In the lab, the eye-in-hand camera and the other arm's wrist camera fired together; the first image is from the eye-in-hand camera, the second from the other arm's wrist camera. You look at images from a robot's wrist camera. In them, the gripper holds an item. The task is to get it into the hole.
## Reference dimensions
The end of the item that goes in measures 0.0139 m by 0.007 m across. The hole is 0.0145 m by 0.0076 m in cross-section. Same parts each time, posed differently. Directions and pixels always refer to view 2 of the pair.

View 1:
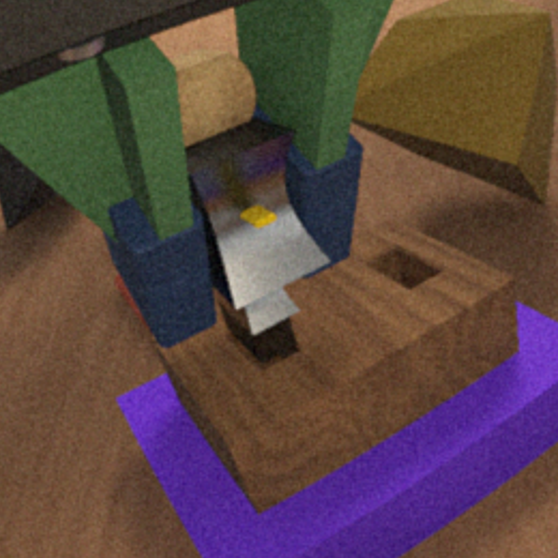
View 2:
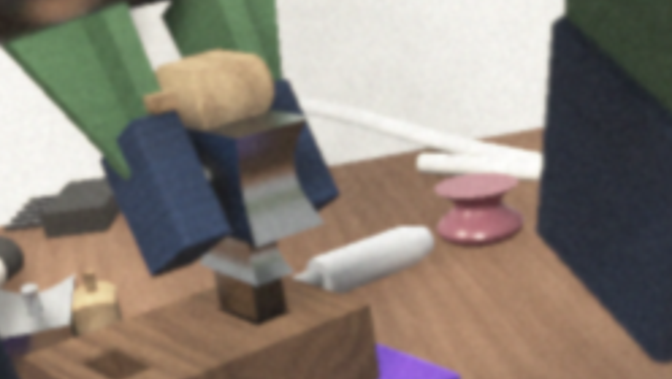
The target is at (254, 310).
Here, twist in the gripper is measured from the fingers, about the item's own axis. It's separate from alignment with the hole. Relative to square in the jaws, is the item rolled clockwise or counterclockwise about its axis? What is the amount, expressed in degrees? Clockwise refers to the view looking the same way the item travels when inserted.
0°
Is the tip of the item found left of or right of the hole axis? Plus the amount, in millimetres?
0 mm
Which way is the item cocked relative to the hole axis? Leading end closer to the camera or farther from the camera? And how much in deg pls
0°
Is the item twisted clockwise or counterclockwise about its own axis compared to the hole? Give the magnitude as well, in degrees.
0°
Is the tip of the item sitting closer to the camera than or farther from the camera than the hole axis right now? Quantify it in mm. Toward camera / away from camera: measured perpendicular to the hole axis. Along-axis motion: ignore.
0 mm
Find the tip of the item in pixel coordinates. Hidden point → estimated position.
(253, 308)
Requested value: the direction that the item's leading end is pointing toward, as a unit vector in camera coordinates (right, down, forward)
[0.12, 0.90, 0.43]
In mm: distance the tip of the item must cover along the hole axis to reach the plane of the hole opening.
0 mm

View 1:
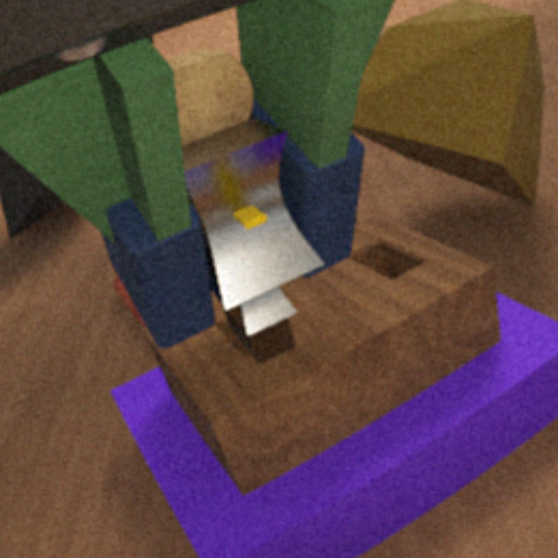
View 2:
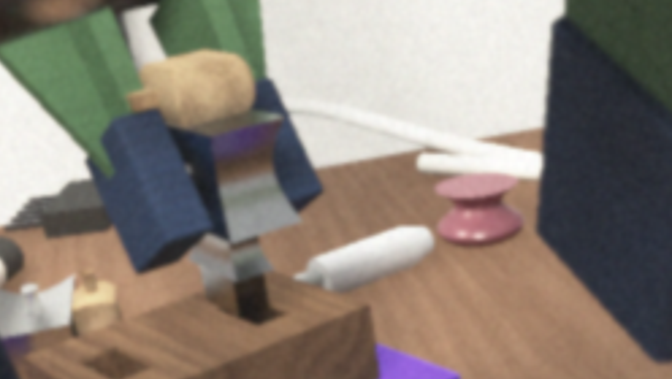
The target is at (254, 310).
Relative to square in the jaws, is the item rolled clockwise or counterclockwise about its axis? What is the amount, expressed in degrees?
Clockwise, 4°
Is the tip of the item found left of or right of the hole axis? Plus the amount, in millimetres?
Left, 3 mm
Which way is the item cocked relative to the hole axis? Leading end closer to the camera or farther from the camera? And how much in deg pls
0°
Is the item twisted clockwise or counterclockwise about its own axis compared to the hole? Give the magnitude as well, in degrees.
Clockwise, 4°
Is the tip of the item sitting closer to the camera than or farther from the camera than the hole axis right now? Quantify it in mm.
Farther, 5 mm
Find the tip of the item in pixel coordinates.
(238, 304)
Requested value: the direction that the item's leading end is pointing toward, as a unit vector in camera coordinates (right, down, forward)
[0.12, 0.90, 0.41]
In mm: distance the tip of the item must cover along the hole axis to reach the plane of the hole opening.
0 mm

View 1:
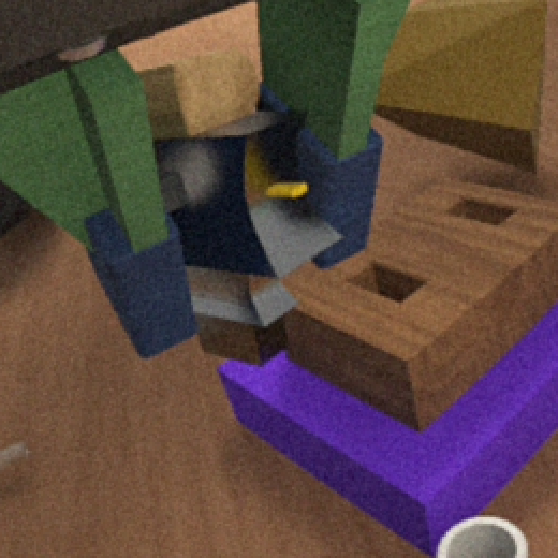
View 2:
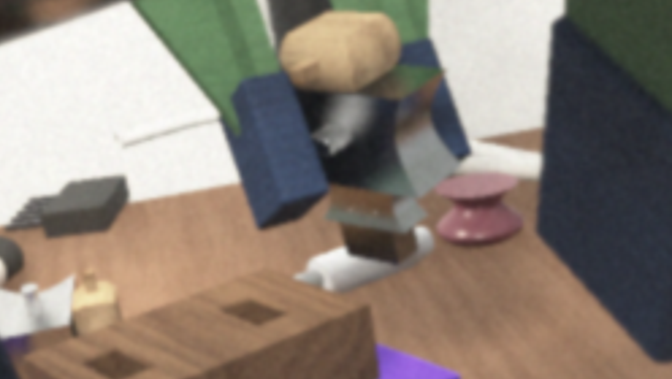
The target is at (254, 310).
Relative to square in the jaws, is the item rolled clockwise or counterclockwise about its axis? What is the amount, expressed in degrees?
Counterclockwise, 24°
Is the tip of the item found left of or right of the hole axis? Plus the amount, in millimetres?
Right, 28 mm
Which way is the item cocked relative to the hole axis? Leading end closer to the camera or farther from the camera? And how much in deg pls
Farther, 8°
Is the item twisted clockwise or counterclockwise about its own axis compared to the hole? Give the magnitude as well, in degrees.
Counterclockwise, 13°
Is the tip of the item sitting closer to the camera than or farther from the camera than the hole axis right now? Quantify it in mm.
Farther, 14 mm
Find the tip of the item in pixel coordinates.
(382, 253)
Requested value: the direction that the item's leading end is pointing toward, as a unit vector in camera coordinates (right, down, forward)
[0.17, 0.82, 0.54]
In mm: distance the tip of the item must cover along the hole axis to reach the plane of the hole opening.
3 mm
